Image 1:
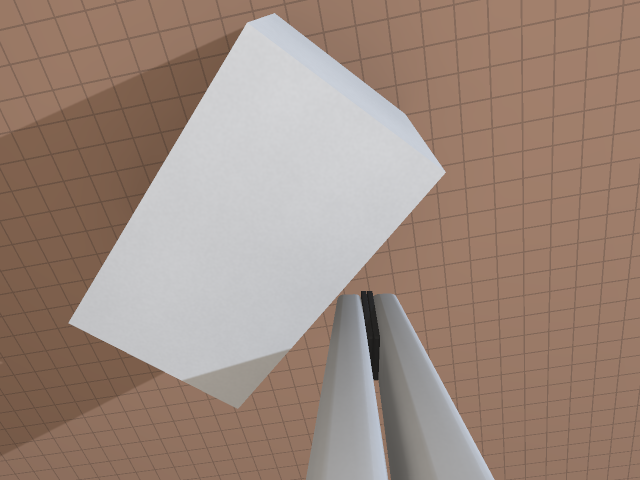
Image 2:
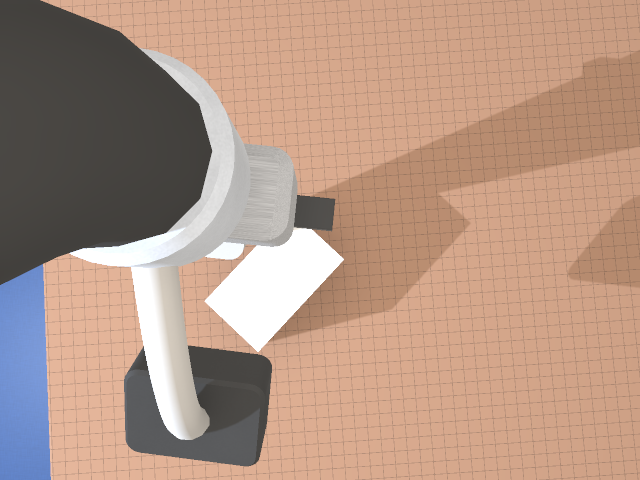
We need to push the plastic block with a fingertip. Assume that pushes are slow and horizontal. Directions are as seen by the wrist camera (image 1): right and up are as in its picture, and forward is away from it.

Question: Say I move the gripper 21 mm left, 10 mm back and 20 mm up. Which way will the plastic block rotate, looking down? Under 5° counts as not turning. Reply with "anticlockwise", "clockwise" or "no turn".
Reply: no turn
